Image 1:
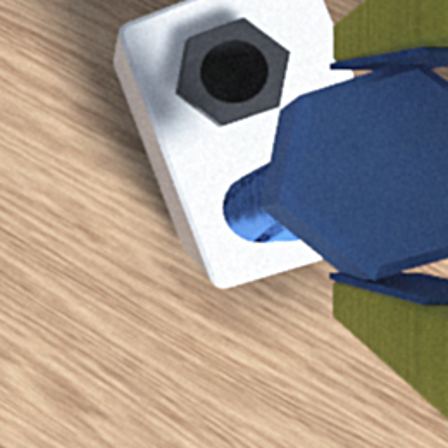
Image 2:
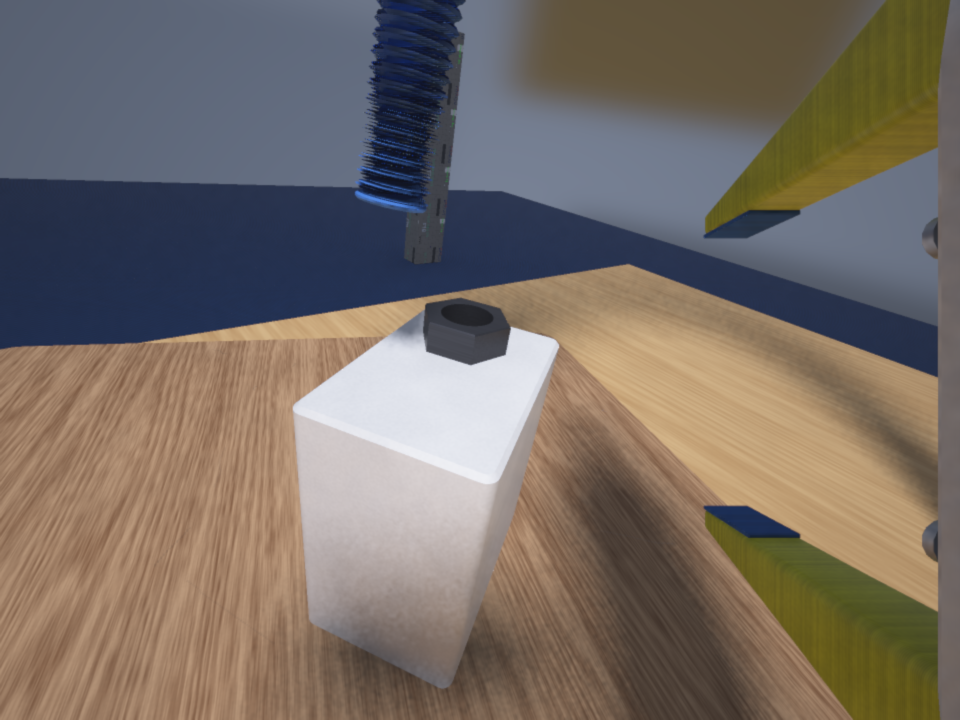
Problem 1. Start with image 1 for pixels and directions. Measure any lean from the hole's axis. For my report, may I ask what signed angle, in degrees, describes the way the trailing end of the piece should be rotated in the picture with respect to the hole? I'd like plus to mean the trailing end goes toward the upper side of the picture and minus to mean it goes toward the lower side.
-7.0°
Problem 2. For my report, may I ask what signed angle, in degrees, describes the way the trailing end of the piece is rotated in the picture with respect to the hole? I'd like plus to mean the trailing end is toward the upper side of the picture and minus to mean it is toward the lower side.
+7.0°
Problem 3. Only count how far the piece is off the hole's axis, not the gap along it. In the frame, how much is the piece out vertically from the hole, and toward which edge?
33.2 mm, toward the bottom edge
